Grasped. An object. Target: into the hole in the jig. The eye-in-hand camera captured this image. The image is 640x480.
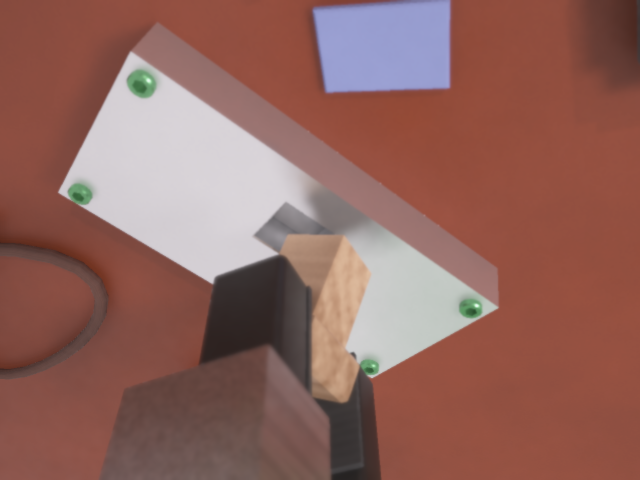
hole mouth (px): (295, 237)
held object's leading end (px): (329, 254)
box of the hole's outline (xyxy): [253, 203, 338, 267]
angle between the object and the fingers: 26.8°
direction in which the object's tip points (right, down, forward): [0.34, -0.81, 0.48]
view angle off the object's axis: 62.2°
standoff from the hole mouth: 9.0 mm
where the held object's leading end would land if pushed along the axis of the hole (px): (335, 231)
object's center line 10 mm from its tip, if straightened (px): (322, 282)

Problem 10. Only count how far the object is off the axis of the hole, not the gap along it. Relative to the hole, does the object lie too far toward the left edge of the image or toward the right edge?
It lies too far toward the right edge.

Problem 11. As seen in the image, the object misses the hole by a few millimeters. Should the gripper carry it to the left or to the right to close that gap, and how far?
To the left, 10.4 mm

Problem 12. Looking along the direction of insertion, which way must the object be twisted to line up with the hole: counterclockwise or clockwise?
counterclockwise

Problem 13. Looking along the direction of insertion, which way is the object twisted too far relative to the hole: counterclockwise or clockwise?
clockwise

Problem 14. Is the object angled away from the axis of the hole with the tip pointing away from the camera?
no

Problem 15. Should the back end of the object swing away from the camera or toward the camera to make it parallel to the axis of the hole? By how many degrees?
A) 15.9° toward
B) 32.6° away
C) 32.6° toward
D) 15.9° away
A

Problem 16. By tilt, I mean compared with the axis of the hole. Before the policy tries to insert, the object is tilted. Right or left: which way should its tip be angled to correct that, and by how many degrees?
Left, 6.0 degrees

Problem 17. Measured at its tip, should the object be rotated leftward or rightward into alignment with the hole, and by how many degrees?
Leftward, 6.0°

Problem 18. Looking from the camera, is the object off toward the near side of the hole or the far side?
Near side
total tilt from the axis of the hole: 16.9°
